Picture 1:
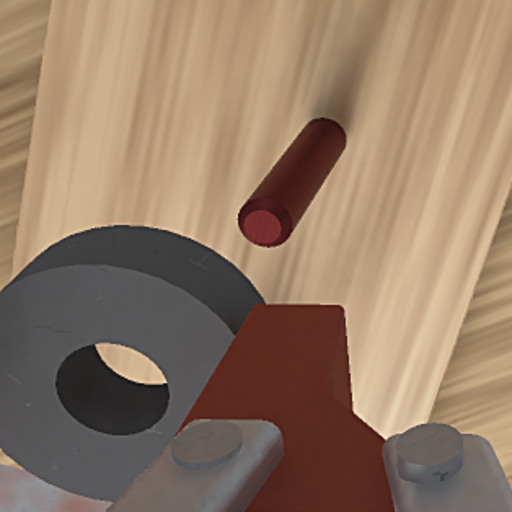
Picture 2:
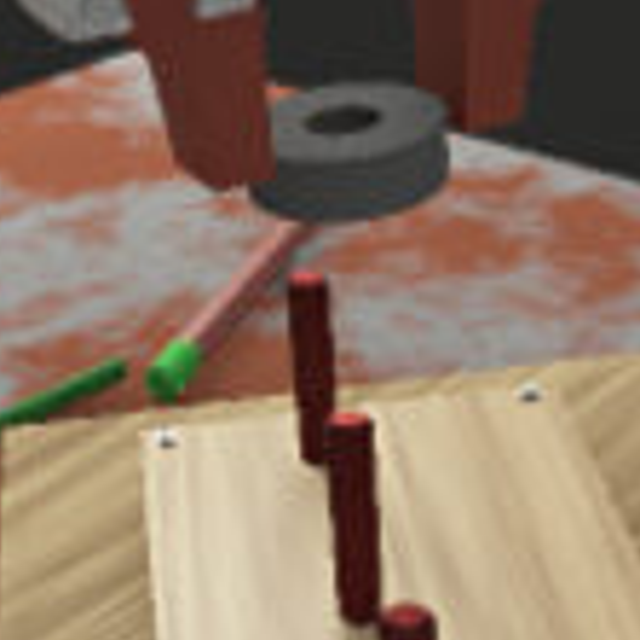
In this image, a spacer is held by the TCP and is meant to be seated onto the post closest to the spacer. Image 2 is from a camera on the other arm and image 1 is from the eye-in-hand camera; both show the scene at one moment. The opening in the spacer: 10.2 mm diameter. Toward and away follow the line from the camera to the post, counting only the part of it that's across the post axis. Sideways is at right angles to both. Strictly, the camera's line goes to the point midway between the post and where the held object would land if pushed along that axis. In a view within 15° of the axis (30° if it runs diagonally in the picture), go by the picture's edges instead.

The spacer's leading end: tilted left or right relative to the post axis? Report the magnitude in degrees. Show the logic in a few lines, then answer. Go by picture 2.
Leading end at [348, 183]
10 mm back along its center line: [341, 105]
If it were straight, that would be at [343, 105]
The difference has a component of 2.7 px left
At about 7.92 px/mm, that's 2.7 / 7.92 = 0.3 mm
Its rear end leans asin(0.3 / 10) = 2° that way, so its leading end points right
Answer: right, 2°
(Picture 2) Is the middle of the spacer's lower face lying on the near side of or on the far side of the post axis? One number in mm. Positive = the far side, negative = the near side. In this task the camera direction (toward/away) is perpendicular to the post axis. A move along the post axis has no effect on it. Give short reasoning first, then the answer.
Picture 2: leading end at [348, 183], post at [348, 417]
Picture 1: leading end at [146, 341], post at [262, 227]
Let g be the gap along the axis, d the offset away from picture 2's camera, and s the offset to the right in picture 2
s ≈ 2.0 mm
In picture 2 it looks 29.6 mm out along the axis: 0.88 g + 0.47 d = 29.6
In picture 1 it looks 15.5 mm out along the axis: 0.52 g + 0.84 d + 0.17 s = 15.5
Solving: g = 35.9 mm, d = -4.1 mm
Answer: -4.1
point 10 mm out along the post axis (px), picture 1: [238, 261]
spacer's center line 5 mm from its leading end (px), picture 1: [126, 370]
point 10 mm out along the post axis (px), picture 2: [344, 353]
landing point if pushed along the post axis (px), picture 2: [363, 430]
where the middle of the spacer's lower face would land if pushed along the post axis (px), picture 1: [258, 195]
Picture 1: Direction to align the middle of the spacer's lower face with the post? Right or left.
right
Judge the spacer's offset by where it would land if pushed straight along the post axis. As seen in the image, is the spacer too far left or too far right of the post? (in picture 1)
Too far left
